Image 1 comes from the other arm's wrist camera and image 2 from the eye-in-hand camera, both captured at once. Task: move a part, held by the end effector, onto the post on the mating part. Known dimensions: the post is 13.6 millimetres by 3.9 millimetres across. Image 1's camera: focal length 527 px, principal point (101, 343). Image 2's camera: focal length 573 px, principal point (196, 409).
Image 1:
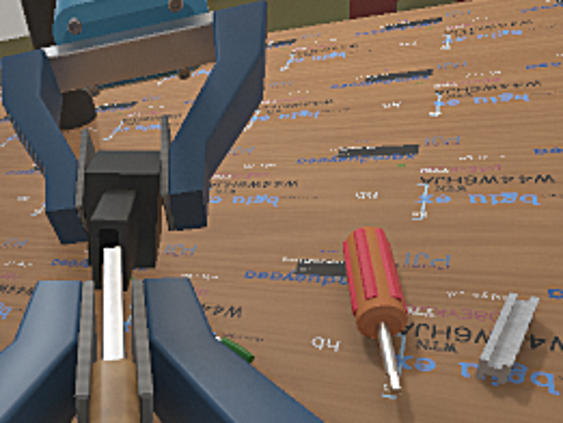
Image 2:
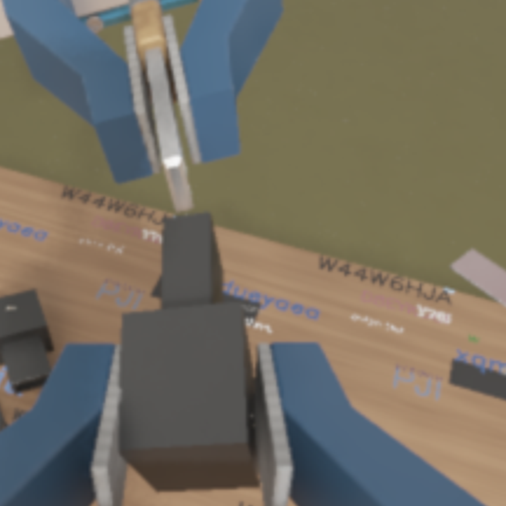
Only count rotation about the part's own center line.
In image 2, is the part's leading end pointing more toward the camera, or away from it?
away
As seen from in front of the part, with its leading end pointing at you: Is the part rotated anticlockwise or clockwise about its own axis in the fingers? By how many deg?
clockwise, 10°
